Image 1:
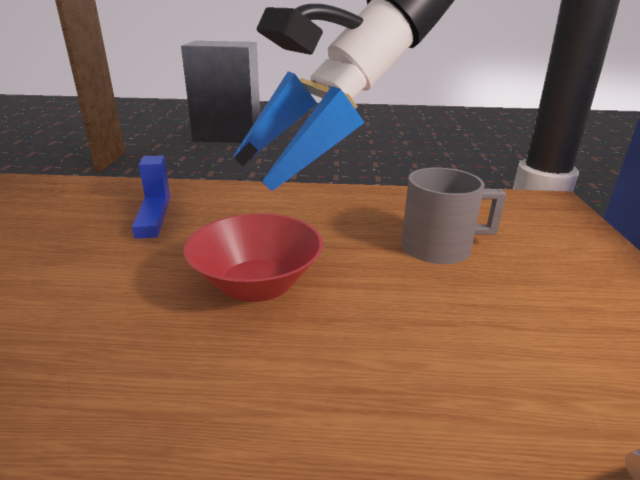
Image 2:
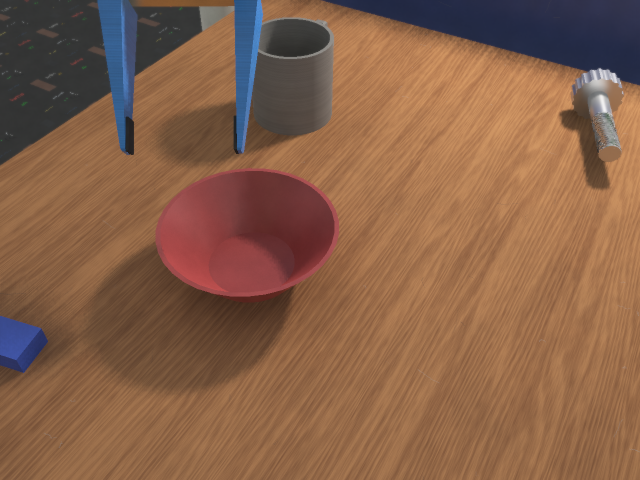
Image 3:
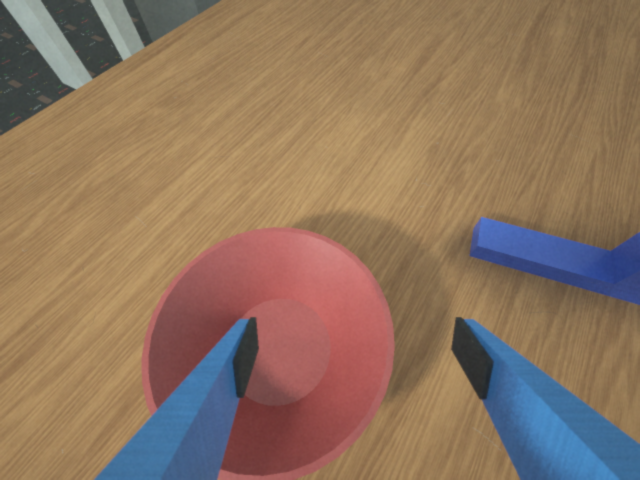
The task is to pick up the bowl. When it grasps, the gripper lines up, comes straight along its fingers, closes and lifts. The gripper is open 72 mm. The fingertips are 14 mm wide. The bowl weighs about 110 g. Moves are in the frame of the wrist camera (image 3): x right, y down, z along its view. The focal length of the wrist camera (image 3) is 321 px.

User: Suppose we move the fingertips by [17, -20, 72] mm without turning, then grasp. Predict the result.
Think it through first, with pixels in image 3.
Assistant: Open fingertips: [310, 263] and [431, 263]
Their height above the table: 49 mm
Way in: clear.
The fingers overlap it by 1 mm from their tips.
They meet a corner or a slope.
That's too steep for friction to hold.
Answer: It slips out as the fingers close.
